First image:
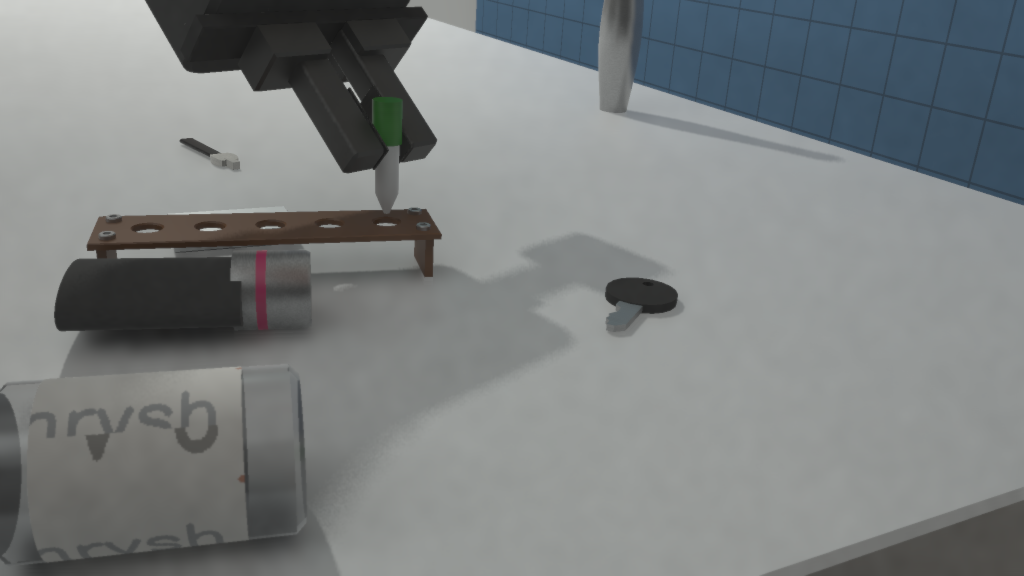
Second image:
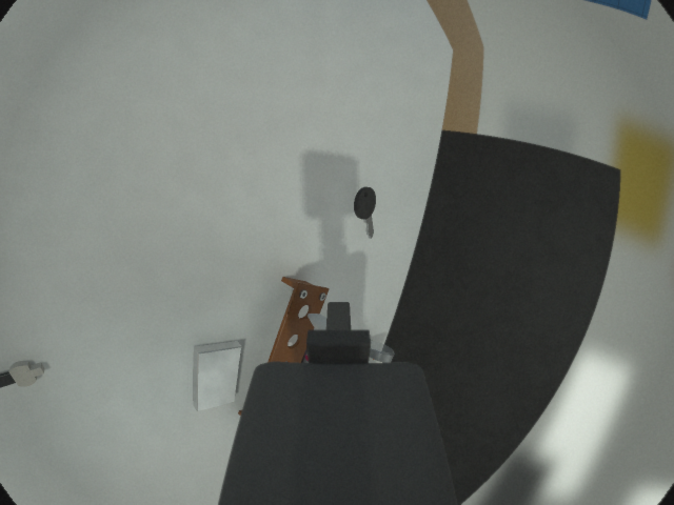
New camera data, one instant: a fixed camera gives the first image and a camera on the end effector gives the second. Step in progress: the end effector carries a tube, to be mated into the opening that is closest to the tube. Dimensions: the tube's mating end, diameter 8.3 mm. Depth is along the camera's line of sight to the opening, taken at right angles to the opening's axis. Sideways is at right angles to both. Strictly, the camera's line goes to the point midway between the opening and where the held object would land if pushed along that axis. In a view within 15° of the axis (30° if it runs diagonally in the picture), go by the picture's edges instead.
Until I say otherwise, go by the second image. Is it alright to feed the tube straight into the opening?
Yes. It's lined up and straight, so slide it straight in.
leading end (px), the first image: (386, 212)
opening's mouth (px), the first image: (386, 221)
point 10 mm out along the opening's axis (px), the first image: (386, 194)
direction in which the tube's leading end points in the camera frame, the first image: [-0.06, 0.93, 0.37]
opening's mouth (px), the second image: (305, 312)
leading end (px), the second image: (308, 314)
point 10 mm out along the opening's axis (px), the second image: (317, 320)
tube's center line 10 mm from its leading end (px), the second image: (320, 322)
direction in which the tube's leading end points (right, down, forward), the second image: [-0.75, -0.28, 0.60]
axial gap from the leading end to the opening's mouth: 0.3 cm
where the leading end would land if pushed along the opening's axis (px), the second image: (305, 312)
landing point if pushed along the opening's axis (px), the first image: (386, 221)
